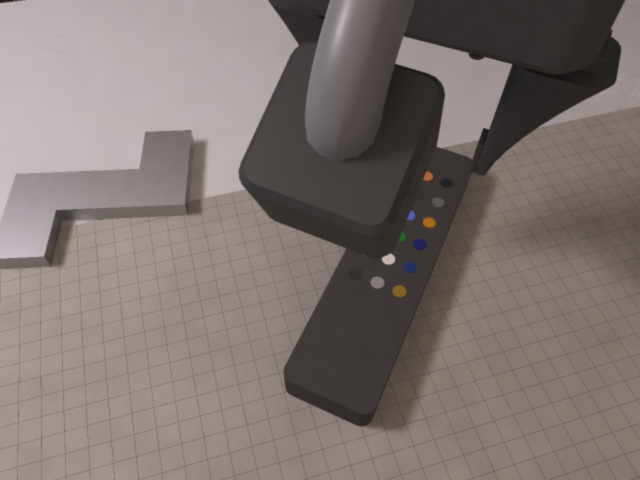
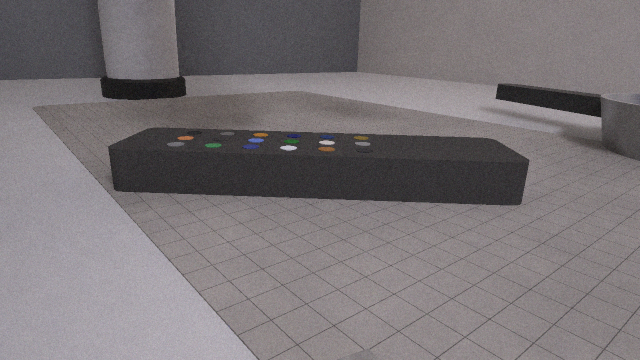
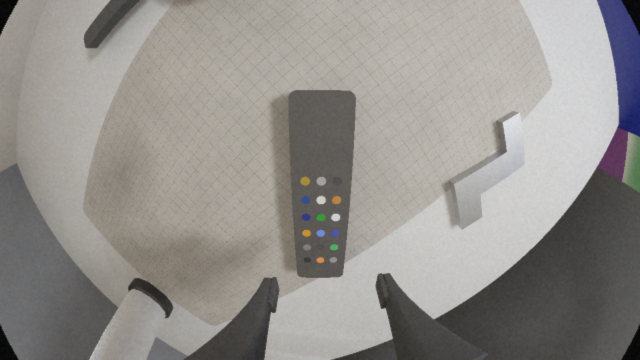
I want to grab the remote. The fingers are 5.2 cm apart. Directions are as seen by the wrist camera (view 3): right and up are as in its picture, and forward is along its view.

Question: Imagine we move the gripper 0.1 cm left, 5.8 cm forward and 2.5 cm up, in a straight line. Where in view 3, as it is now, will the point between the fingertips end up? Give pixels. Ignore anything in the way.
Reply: (324, 217)

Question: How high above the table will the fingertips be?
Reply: 2.8 cm

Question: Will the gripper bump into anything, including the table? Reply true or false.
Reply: false

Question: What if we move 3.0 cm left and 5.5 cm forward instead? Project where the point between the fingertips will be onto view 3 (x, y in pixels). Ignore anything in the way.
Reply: (286, 250)
